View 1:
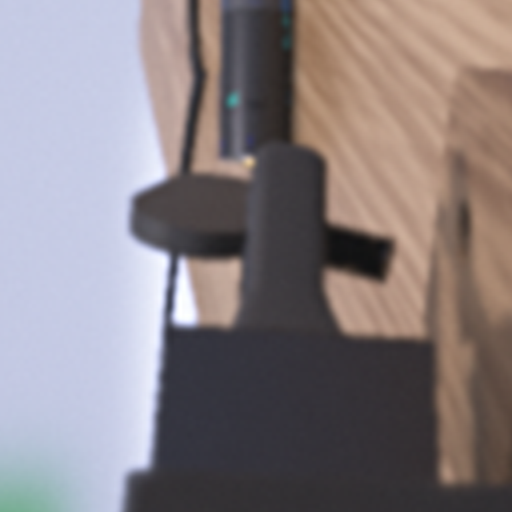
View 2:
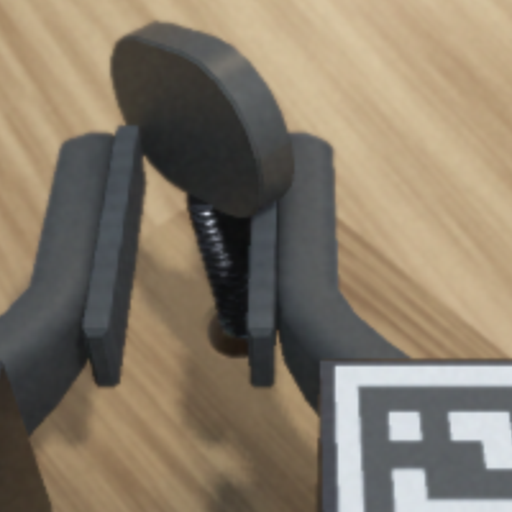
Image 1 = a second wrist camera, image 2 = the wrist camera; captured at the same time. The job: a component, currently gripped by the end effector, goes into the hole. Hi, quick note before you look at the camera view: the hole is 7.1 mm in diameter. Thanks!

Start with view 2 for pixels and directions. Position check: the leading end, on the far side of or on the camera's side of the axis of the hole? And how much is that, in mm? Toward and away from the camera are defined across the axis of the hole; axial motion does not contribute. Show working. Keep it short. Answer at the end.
View 2: leading end at (250, 320), hole at (239, 327)
View 1: leading end at (390, 261), hole at (463, 231)
Let g be the gap along the axis, d the offset away from view 2's camera, and s the offset to the right in view 2
s ≈ 1.2 mm
In view 2 it looks 0.5 mm out along the axis: 0.57 g + 0.82 d - 0.01 s = 0.5
In view 1 it looks 8.1 mm out along the axis: 0.97 g + 0.13 d - 0.18 s = 8.1
Solving: g = 9.4 mm, d = -5.9 mm
So: camera's side, 5.9 mm
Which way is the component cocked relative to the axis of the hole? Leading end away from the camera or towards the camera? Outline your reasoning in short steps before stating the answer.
Leading end at (250, 320)
30 mm back along its center line: (175, 44)
If it were straight, that would be at (230, 99)
The difference has a component of 76.7 px away from the camera
At about 8.04 px/mm, that's 76.7 / 8.04 = 9.5 mm
Its rear end leans asin(9.5 / 30) = 18° that way, so its leading end points towards the camera
So: towards
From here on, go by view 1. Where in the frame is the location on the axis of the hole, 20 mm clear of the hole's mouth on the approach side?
(298, 219)
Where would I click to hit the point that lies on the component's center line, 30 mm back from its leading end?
(155, 199)
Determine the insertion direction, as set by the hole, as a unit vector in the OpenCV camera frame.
[0.99, 0.08, 0.08]
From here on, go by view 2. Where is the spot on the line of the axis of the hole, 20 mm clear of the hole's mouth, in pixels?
(226, 205)
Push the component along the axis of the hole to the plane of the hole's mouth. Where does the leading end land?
(254, 373)
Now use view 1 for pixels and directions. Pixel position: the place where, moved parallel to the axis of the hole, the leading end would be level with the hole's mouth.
(469, 267)
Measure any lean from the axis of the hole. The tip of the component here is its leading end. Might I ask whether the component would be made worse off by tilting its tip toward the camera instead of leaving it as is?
Yes
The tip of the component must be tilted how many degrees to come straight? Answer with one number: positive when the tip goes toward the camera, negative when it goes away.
-18°
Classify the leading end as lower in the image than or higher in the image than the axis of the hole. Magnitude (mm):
lower, 4.1 mm
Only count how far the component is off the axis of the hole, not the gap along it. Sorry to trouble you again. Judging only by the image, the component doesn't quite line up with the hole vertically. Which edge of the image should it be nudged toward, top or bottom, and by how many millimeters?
Top, 4.1 mm
